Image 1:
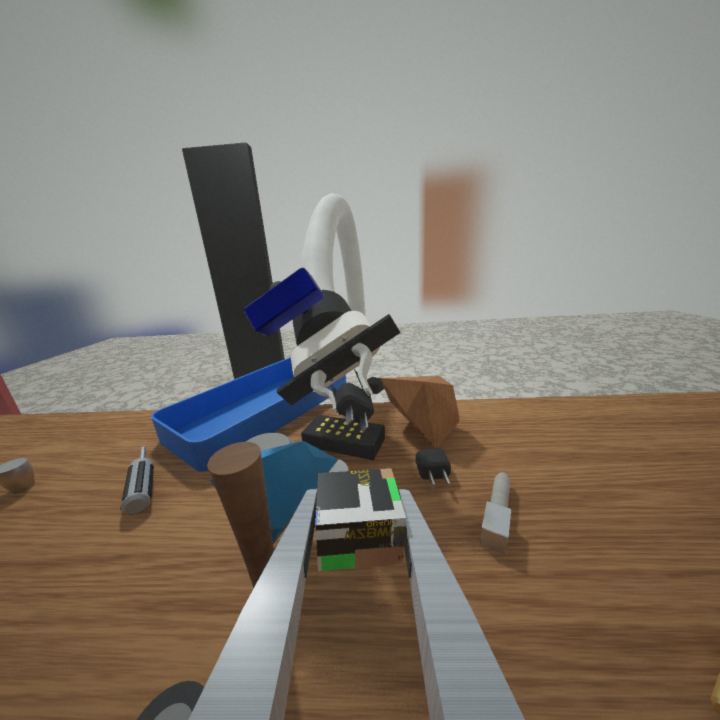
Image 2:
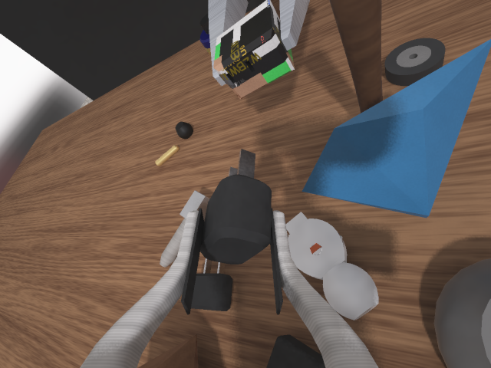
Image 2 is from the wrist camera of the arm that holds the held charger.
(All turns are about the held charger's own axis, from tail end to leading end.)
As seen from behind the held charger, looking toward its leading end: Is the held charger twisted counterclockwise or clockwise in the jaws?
clockwise
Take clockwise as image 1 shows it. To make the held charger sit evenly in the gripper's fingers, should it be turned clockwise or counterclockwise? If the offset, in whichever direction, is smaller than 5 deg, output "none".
clockwise
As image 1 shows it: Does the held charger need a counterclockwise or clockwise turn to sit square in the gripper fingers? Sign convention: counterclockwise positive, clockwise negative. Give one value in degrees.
-23
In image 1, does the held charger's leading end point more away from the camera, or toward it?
toward
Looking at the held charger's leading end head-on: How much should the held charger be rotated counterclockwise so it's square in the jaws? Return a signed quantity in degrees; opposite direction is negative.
-23
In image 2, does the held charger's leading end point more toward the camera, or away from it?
away
